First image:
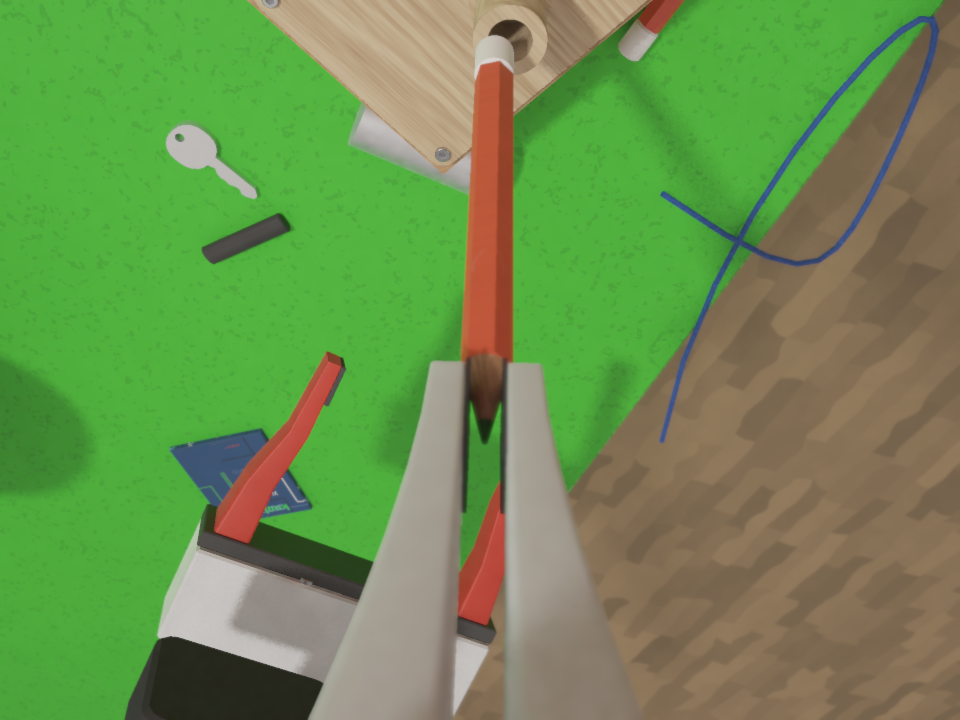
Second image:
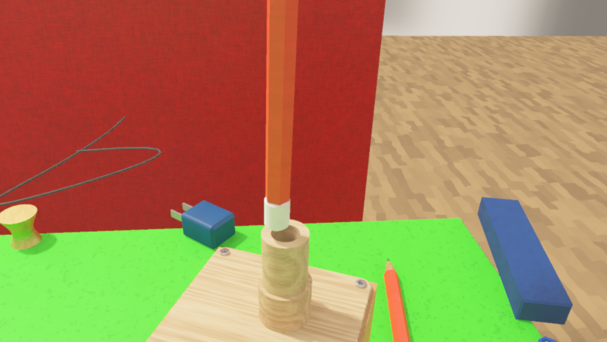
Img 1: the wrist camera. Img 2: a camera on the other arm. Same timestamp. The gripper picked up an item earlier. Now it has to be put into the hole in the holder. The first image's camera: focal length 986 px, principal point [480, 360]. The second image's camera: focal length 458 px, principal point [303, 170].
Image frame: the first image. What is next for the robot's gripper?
Tilt the item's rear end 3.5° toward the camera, pivoting on its leading end. Move the item 4 mm right. Then slide it straight in.
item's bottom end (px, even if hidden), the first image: [494, 51]
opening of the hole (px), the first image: [510, 41]
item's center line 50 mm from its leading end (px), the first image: [491, 160]
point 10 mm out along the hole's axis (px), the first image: [510, 58]
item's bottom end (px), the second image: [276, 224]
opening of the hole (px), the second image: [285, 233]
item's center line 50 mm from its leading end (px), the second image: [279, 112]
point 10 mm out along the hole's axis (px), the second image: [285, 213]
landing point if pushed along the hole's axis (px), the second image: [276, 236]
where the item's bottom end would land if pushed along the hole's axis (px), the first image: [494, 41]
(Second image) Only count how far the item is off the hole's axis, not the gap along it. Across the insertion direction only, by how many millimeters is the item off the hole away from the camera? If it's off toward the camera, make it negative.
-2 mm
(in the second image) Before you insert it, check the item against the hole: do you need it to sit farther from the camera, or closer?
Farther
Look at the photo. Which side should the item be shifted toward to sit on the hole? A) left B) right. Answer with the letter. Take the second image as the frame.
B
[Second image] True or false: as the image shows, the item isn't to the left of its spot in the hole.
False
